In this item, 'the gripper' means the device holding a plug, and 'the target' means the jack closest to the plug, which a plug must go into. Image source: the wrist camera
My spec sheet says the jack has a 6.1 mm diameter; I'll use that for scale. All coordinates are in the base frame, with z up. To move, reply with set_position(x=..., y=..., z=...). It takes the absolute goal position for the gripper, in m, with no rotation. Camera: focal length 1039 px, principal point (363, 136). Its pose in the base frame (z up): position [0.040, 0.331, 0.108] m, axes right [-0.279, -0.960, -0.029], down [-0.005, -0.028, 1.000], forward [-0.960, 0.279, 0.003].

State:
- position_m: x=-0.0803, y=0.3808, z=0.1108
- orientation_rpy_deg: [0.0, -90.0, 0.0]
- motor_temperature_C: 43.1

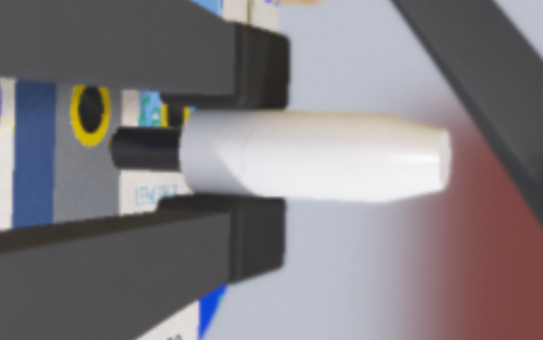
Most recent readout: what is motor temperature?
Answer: 43.1 C
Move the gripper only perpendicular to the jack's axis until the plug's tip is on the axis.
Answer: set_position(x=-0.0802, y=0.3808, z=0.1062)
